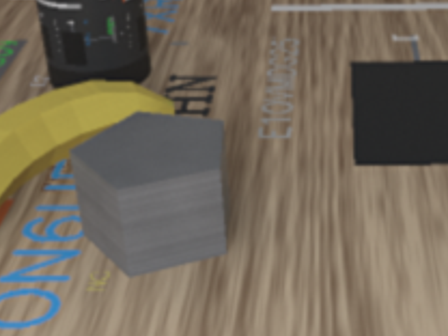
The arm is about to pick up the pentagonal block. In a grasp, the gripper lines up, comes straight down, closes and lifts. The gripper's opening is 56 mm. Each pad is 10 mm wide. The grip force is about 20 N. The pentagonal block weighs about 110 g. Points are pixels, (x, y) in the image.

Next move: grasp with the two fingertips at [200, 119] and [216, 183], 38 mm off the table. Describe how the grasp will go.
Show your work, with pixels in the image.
Way in: clear.
The fingers overlap it by 4 mm from their tips.
Width at the pads: 48 mm
Once gripped, the pads press on it about 20° from head-on.
Weight: about 110 g
Center of mass: [159, 189], 22 mm horizontally from the middle of where it's gripped
The pads can hold that.
Answer: It's held firmly, and lifts cleanly.
